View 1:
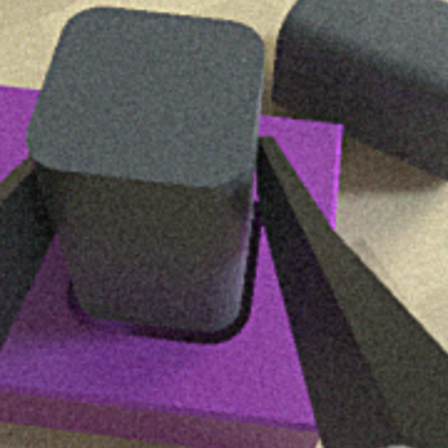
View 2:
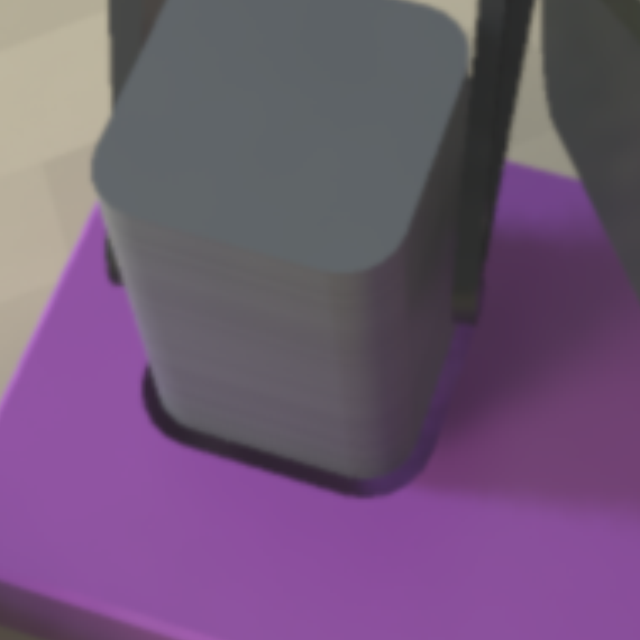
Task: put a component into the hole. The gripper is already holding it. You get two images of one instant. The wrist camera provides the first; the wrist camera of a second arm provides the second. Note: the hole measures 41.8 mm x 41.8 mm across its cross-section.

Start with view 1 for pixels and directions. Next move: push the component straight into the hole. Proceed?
Yes. It's lined up and straight, so slide it straight in.
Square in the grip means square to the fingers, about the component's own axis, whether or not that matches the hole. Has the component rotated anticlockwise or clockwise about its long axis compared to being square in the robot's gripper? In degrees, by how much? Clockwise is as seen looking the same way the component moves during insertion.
Clockwise, 10.5°
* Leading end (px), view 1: (167, 251)
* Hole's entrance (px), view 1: (168, 254)
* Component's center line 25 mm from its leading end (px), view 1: (161, 193)
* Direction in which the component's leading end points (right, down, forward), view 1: [-0.04, 0.56, 0.83]
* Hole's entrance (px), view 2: (315, 334)
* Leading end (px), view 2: (315, 332)
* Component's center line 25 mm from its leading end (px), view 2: (303, 246)
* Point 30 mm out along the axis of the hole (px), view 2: (300, 230)
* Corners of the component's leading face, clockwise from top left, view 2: (239, 188), (480, 255), (400, 492), (142, 413)
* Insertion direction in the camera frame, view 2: [0.03, 0.57, 0.82]
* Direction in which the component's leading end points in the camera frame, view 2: [0.03, 0.57, 0.82]
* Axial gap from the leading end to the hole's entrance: 1 mm
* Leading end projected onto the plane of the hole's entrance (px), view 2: (316, 335)
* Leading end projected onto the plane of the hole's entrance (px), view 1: (167, 253)
